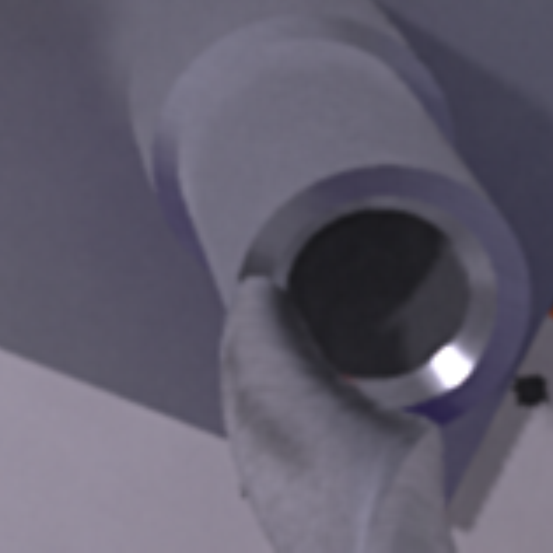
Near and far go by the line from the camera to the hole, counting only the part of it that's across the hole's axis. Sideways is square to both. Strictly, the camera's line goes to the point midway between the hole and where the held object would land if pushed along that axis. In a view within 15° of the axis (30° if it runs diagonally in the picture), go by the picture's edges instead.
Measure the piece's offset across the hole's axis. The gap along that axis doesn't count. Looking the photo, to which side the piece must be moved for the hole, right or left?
Right
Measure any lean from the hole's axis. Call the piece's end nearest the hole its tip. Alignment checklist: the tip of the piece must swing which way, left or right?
right
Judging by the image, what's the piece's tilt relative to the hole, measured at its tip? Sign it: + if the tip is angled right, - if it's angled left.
-4°
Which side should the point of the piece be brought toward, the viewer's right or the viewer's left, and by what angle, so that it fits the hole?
The viewer's right, 4°
